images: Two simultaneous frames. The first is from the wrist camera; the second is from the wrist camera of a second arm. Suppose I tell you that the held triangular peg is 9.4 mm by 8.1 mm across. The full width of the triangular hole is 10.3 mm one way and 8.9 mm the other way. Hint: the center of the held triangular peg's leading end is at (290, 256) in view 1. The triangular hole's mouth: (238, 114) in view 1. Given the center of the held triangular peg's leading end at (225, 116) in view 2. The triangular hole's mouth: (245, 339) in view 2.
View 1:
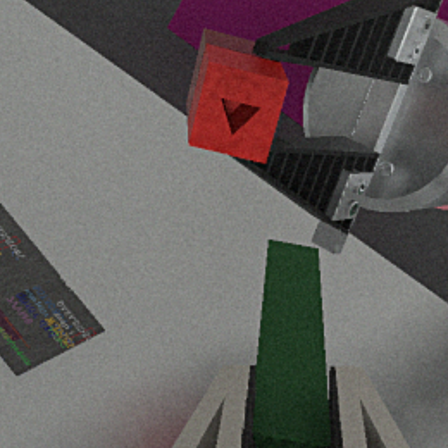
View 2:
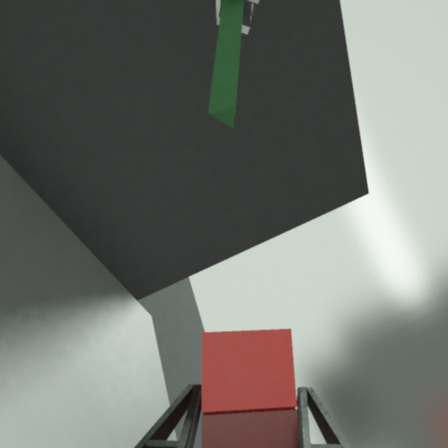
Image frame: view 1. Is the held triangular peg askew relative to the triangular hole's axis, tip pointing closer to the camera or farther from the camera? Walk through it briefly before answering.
If it were straight, the held triangular peg would be seen about 28° from end-on
It's seen about 20° from end-on
Its rear end leans 28 - 20 = 8° closer to the camera, so its tip points farther from the camera
=> Farther

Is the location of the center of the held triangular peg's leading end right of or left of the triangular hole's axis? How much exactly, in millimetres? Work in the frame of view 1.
Right, 3.9 mm

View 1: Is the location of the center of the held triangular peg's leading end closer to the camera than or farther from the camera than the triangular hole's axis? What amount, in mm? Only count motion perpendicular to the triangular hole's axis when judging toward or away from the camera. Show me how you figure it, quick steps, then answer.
View 1: tip at (290, 256), triangular hole at (238, 114)
View 2: tip at (225, 116), triangular hole at (245, 339)
Let g be the gap along the axis, d the offset away from view 1's camera, and s the offset to the right in view 1
s ≈ 3.9 mm
In view 1 it looks 27.2 mm out along the axis: 0.31 g + 0.95 d - 0.03 s = 27.2
In view 2 it looks 67.9 mm out along the axis: 0.98 g + 0.11 d + 0.18 s = 67.9
Solving: g = 67.8 mm, d = 6.6 mm
=> Farther, 6.6 mm

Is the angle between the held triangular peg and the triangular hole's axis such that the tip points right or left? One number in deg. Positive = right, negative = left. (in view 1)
6

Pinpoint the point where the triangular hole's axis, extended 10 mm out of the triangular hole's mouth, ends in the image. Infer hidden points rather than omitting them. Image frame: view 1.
(240, 127)

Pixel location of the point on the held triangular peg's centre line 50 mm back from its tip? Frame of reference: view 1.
(287, 386)

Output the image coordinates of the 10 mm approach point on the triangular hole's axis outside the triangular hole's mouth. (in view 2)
(244, 302)

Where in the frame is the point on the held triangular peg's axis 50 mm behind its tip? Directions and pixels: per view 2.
(234, 23)

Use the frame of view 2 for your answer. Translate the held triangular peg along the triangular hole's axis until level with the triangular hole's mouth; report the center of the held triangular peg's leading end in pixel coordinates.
(229, 334)

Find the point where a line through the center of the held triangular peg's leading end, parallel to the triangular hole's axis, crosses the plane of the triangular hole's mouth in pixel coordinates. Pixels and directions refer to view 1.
(259, 136)

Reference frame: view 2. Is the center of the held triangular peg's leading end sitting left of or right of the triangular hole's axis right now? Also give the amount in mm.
Left, 4.1 mm

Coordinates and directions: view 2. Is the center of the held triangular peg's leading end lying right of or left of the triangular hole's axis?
Left
